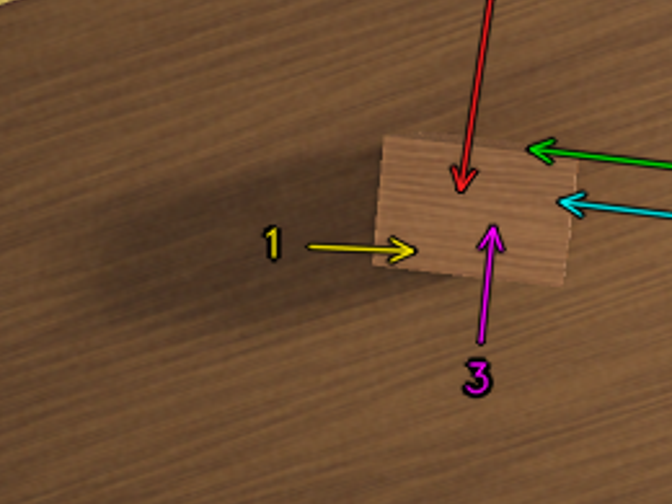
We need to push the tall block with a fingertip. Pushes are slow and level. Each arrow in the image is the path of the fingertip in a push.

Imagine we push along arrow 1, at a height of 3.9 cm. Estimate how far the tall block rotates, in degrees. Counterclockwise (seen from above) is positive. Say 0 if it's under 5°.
18
